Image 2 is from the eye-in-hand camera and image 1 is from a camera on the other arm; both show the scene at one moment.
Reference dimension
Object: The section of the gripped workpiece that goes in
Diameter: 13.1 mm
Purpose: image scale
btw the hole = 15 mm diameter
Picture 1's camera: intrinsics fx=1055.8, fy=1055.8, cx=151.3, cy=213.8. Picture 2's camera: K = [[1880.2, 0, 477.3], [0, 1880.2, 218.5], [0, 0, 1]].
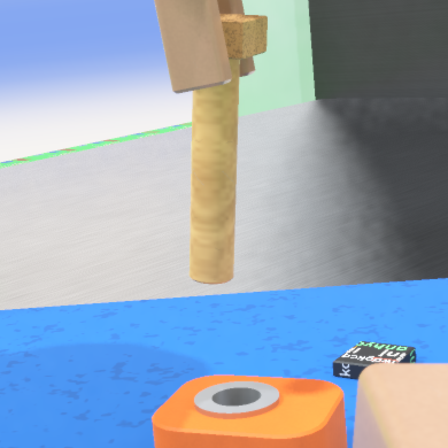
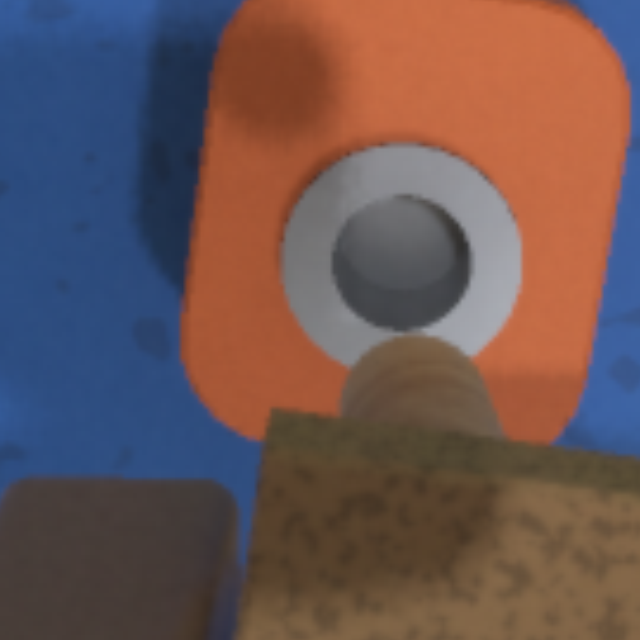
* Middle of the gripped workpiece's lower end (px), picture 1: [211, 277]
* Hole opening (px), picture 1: [236, 396]
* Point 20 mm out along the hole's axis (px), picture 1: [230, 333]
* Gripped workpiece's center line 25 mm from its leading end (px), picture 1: [213, 195]
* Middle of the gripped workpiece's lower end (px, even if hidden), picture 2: [414, 407]
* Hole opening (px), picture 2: [402, 263]
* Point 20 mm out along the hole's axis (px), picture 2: [401, 311]
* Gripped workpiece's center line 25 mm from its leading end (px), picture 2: [424, 470]
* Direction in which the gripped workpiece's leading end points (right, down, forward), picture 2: [-0.06, -0.09, 0.99]
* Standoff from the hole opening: 37.7 mm
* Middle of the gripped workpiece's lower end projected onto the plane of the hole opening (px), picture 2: [413, 300]
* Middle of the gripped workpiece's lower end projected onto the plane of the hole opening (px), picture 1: [222, 398]
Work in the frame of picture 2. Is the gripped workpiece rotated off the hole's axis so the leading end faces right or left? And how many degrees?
1.7° left
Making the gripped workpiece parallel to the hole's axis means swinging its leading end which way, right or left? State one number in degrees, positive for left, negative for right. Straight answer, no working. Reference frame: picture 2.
-1.7
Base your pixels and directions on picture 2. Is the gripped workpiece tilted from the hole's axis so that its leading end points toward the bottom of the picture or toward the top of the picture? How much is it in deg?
6.9° down
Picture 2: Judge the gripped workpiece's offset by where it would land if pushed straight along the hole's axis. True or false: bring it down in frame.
False
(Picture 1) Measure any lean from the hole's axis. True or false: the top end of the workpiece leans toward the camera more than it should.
True
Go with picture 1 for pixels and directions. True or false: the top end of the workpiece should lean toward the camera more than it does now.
False
